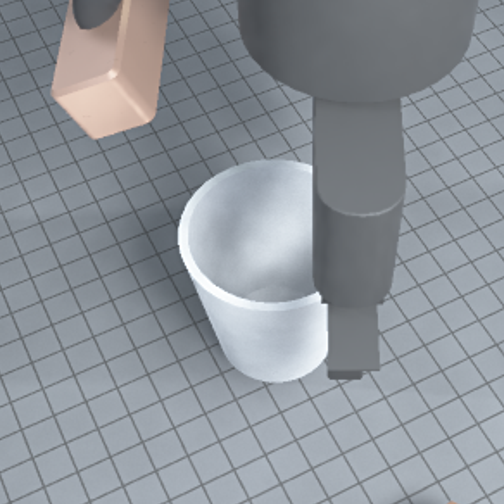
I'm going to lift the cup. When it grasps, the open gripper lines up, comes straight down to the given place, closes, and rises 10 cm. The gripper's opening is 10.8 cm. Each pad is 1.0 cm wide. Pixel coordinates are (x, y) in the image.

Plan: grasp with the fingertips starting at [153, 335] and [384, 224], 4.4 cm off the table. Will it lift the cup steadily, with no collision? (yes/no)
yes
